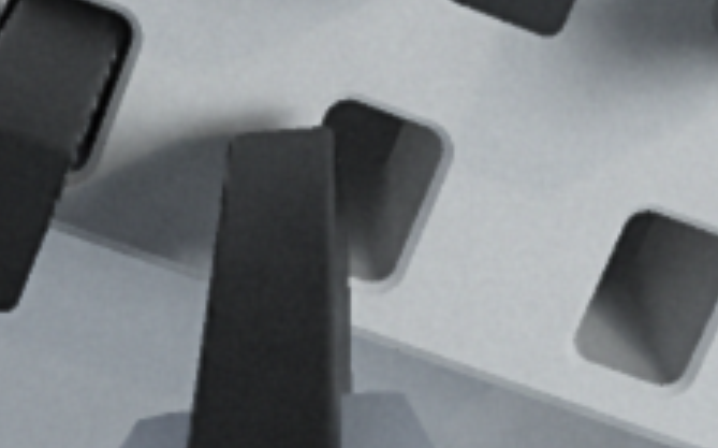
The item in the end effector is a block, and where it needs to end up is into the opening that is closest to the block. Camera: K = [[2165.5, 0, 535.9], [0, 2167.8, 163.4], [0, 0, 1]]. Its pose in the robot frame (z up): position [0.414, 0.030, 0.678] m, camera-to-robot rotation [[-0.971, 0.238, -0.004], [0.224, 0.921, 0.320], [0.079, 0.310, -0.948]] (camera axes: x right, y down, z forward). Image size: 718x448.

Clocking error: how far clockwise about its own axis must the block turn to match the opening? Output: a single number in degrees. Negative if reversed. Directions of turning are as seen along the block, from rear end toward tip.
27

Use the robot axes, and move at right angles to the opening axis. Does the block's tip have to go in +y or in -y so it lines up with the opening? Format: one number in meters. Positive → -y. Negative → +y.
-0.0037

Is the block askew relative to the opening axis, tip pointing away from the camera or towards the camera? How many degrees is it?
1 deg towards

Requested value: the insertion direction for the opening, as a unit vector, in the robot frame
[0.00, 0.00, -1.00]

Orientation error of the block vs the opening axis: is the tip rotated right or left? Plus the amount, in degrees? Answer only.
1 deg left

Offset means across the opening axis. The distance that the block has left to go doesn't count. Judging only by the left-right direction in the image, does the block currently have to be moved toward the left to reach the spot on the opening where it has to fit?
No

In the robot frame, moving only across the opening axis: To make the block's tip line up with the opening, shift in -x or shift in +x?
-x

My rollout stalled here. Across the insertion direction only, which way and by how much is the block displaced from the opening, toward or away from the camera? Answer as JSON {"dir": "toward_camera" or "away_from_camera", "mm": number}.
{"dir": "toward_camera", "mm": 1.7}

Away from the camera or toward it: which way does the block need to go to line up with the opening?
away

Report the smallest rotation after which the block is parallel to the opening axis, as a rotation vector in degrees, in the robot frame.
[1, 0, 0]
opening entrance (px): (360, 195)
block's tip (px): (289, 203)
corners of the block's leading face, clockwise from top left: (227, 133), (334, 123), (351, 272), (246, 282)
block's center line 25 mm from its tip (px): (284, 301)
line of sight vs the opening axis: 19 deg
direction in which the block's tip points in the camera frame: [-0.09, -0.33, 0.94]
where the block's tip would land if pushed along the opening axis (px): (292, 177)
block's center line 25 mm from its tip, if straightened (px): (281, 295)
